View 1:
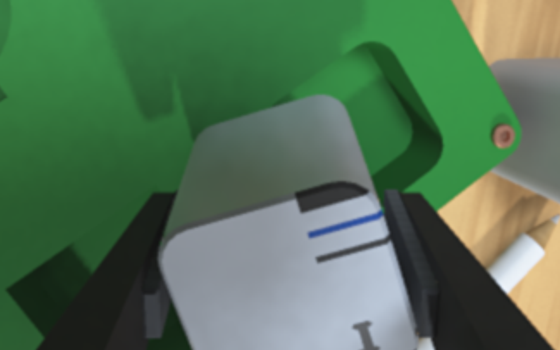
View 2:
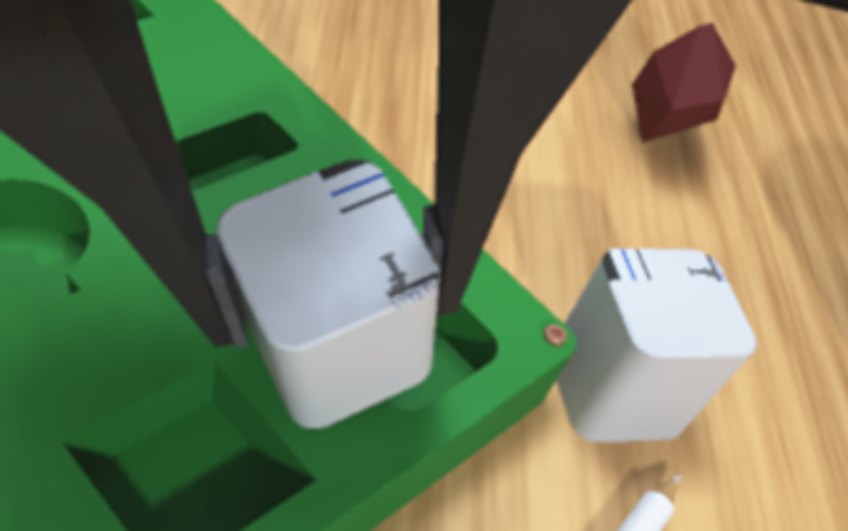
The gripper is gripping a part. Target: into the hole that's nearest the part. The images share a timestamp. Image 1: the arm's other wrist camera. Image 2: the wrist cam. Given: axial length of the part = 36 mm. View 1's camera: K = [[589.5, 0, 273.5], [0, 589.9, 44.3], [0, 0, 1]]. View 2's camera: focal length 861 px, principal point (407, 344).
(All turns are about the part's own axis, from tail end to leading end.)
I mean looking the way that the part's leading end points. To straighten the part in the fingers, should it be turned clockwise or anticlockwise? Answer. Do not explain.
Clockwise
